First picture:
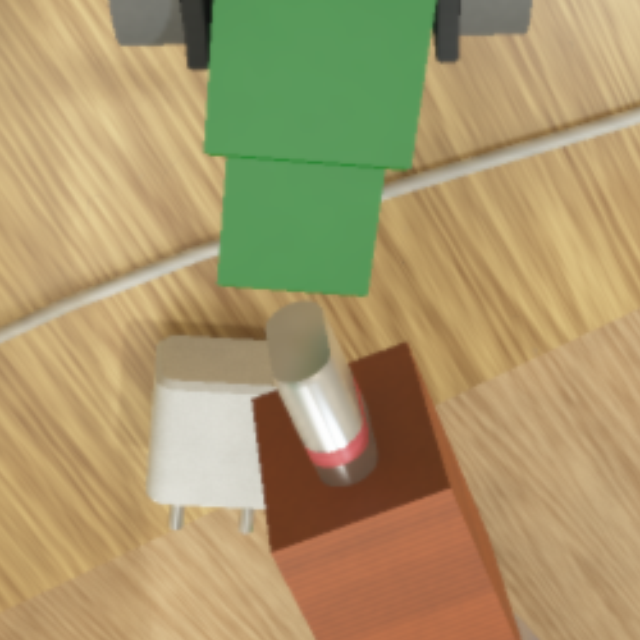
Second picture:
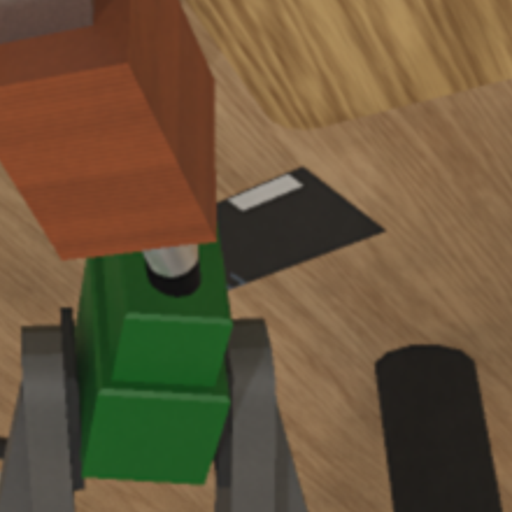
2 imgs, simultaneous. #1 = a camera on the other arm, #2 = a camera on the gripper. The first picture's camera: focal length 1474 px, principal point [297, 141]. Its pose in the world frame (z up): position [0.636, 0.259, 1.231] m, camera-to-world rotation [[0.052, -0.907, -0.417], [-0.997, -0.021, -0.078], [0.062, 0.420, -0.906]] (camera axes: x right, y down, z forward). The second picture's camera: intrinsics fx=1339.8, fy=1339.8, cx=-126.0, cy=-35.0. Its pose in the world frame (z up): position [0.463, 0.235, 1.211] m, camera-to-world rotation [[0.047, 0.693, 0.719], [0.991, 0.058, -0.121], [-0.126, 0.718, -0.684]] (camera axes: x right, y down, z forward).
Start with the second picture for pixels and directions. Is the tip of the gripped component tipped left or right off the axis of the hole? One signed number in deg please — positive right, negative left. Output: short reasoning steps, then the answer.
Tip at [174, 232]
30 mm back along its center line: [66, 27]
If it were straight, that would be at [226, 6]
The difference has a component of 150.6 px left
At about 12.14 px/mm, that's 150.6 / 12.14 = 12.4 mm
Its tail end leans asin(12.4 / 30) = 24° that way, so its tip points right
Answer: 24

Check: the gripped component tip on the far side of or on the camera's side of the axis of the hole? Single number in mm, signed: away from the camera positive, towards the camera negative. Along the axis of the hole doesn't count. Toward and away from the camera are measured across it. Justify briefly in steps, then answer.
The second picture: tip at [174, 232], hole at [171, 251]
The first picture: tip at [297, 340], hole at [292, 230]
Let g be the gap along the axis, d the offset away from the second picture's camera, and s the offset to the right in the second picture
s ≈ 0.0 mm
In the second picture it looks 1.9 mm out along the axis: 0.63 g + 0.78 d = 1.9
In the first picture it looks 8.2 mm out along the axis: 0.84 g - 0.52 d + 0.17 s = 8.2
Solving: g = 7.5 mm, d = -3.6 mm
Answer: -3.6

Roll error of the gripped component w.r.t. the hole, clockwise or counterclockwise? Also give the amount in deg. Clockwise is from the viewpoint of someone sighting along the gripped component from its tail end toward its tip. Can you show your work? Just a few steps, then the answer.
Across its tip, its midline runs from [151, 235] to [198, 229]
Matched to the hole, that would run from [151, 237] to [198, 227]
So it's rolled about 7° clockwise
Answer: 7° clockwise
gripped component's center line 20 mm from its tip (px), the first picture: [382, 524]
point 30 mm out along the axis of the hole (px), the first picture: [262, 523]
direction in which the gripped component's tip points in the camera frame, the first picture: [-0.35, -0.82, -0.46]
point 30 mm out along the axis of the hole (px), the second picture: [218, 43]
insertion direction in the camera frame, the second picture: [0.00, 0.76, 0.65]
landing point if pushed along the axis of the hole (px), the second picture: [164, 279]
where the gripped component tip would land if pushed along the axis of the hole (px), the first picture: [306, 258]
